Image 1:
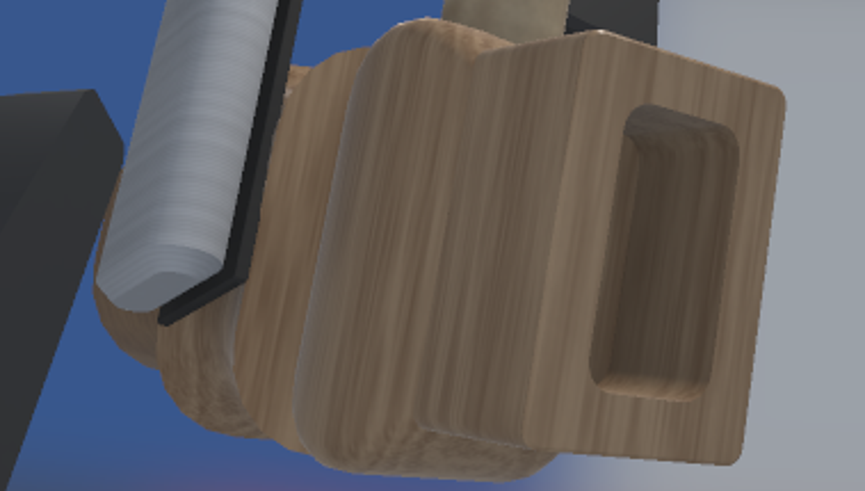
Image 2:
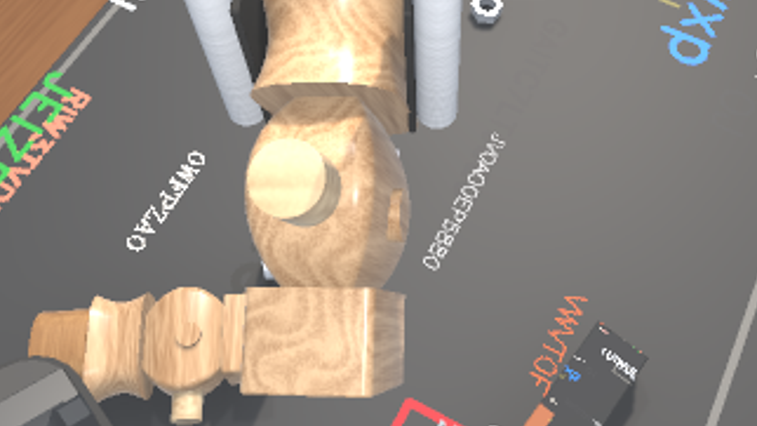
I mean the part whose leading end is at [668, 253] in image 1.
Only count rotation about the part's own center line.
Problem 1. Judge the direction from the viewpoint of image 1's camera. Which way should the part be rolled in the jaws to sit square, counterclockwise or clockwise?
Clockwise
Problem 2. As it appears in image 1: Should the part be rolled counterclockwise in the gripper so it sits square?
No
